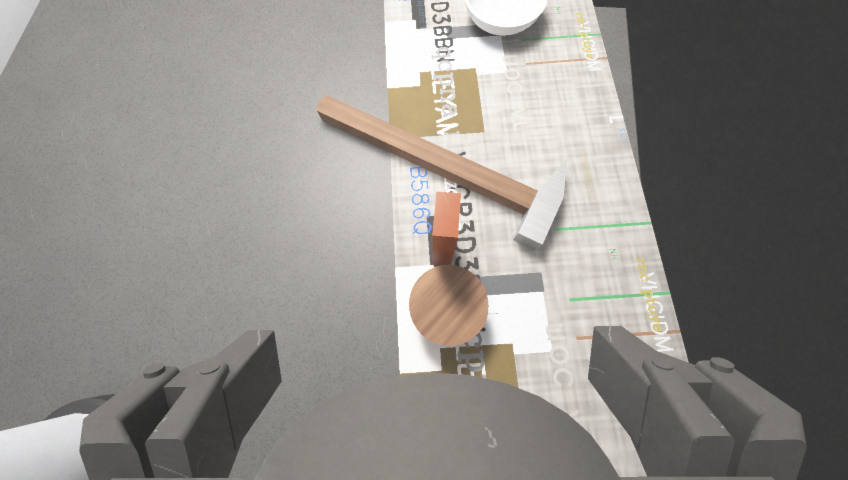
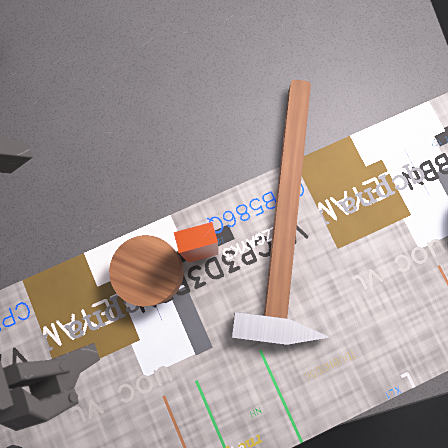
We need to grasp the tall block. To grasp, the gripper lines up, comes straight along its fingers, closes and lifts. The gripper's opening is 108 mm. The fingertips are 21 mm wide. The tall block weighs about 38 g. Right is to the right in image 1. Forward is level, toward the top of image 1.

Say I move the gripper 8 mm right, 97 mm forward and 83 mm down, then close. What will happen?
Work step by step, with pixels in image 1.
Open fingertips: (363, 194) and (525, 190)
Their height above the table: 81 mm
Way in: clear.
The fingers overlap it by 20 mm from their tips.
Width at the pads: 16 mm
Once gripped, the pads press on it head-on.
Weight: about 38 g
Center of mass: (444, 235)
The pads can hold that.
Answer: It's held firmly, and lifts cleanly.

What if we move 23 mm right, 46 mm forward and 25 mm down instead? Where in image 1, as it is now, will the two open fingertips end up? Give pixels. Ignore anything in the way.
(363, 245) and (601, 241)

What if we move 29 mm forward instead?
(287, 274) and (579, 269)

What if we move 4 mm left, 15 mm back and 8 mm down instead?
(272, 399) and (575, 397)

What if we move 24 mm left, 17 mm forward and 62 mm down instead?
(289, 315) and (487, 312)
